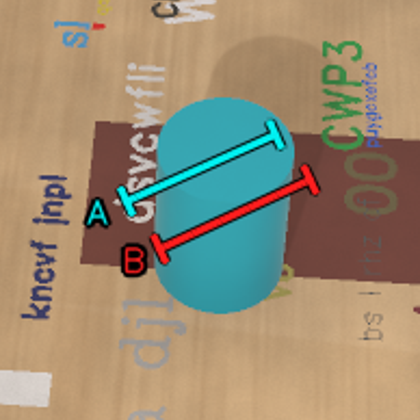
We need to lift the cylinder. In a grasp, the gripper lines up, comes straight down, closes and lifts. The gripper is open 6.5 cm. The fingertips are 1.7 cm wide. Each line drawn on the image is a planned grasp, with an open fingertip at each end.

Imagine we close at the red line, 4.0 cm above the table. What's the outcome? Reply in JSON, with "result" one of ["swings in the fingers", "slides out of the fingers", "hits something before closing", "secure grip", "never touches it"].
{"result": "secure grip"}
